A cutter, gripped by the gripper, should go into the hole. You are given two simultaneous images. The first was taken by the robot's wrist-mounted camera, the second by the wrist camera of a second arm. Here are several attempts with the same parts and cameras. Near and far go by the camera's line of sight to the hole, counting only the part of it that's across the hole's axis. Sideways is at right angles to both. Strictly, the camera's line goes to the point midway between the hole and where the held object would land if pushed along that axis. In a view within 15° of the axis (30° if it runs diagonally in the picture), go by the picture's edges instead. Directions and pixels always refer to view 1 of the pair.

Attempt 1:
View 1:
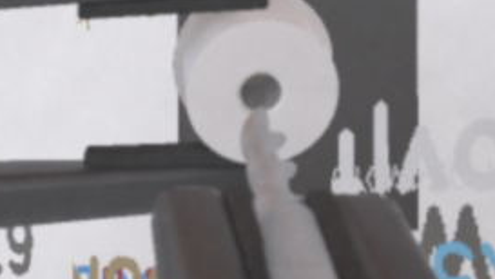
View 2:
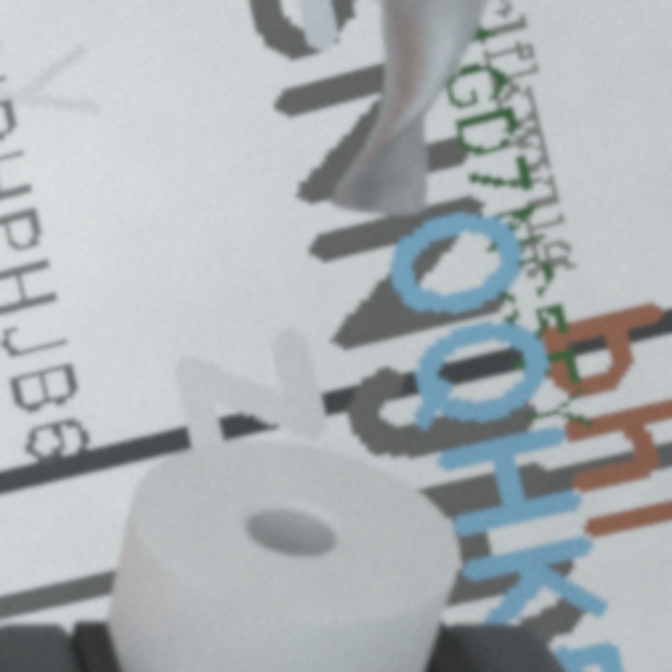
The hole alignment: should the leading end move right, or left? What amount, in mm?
1.9 mm right
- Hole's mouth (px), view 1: (261, 93)

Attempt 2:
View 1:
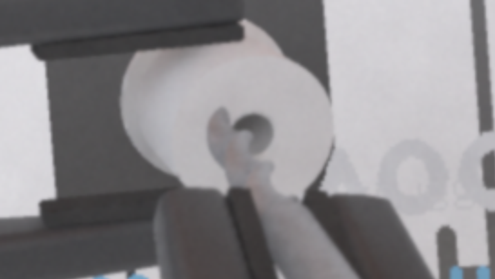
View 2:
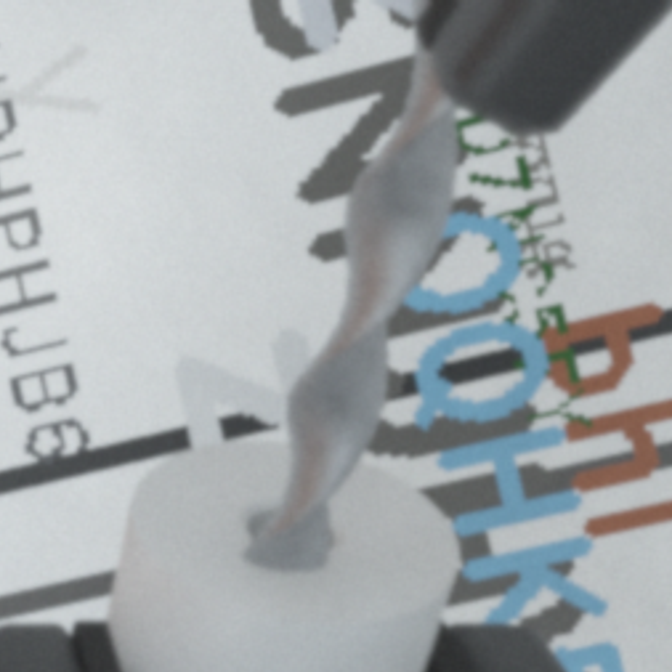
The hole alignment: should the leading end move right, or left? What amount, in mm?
4.3 mm right
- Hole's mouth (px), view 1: (252, 136)

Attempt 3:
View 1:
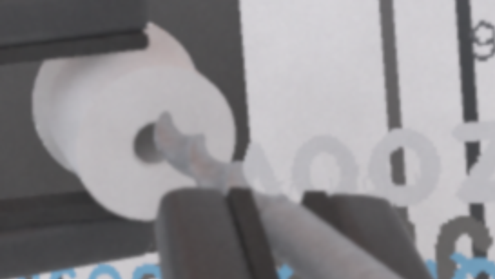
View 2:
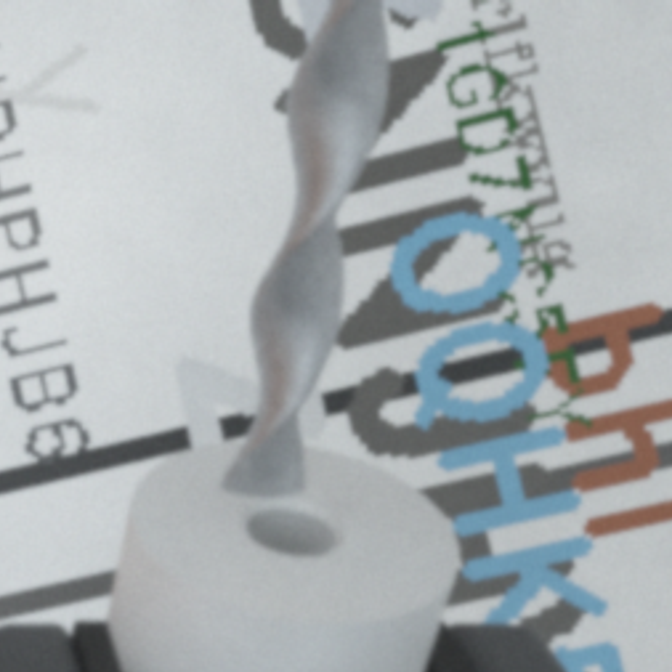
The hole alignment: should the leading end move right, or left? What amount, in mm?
0.1 mm left
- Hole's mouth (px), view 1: (155, 144)

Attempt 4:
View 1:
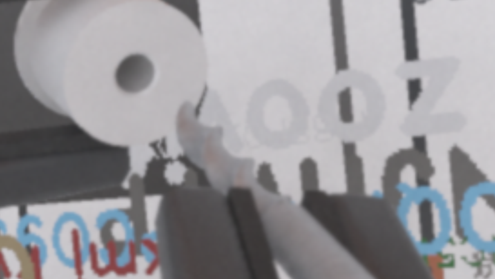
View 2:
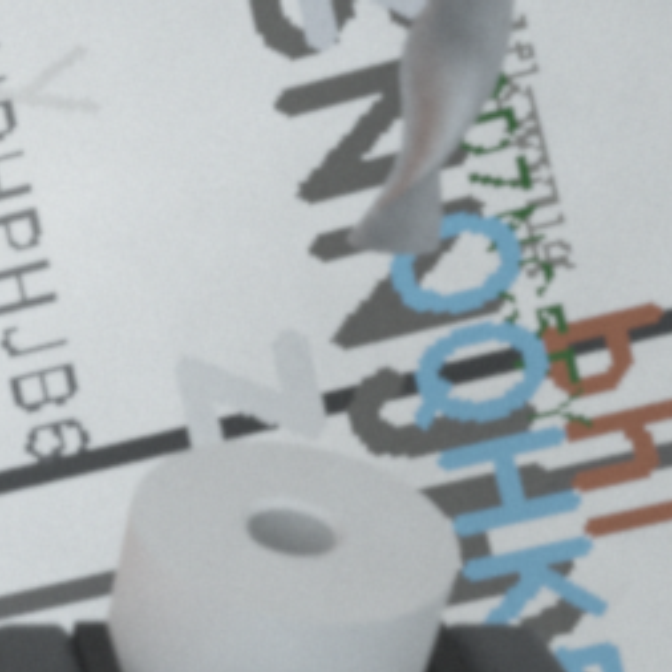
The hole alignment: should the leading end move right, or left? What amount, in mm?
0.0 mm
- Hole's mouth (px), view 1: (136, 74)

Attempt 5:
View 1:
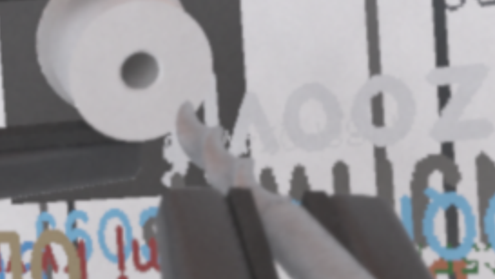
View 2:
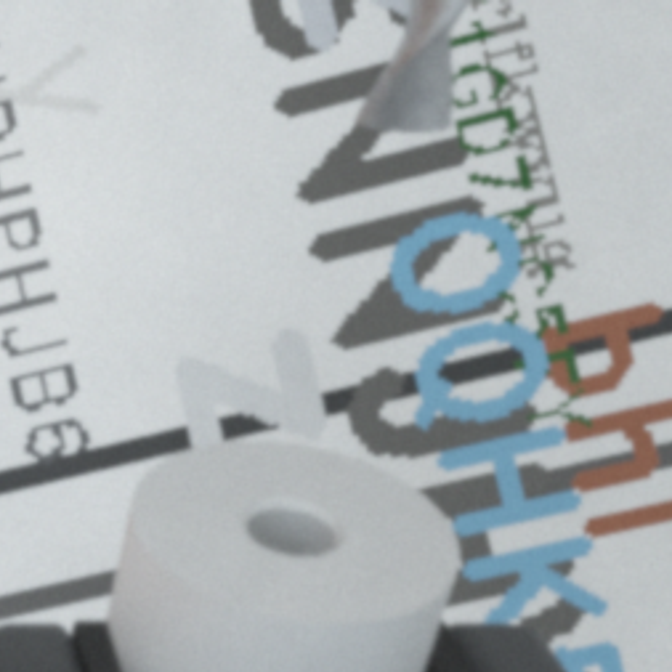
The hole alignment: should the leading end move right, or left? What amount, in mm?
0.0 mm
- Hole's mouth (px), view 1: (140, 71)

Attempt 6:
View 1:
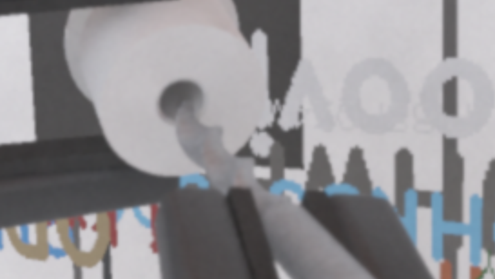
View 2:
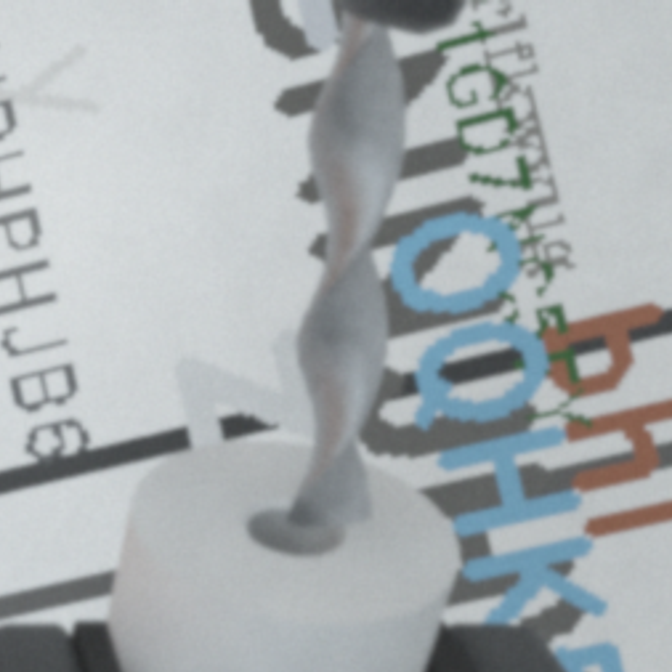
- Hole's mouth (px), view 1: (182, 102)
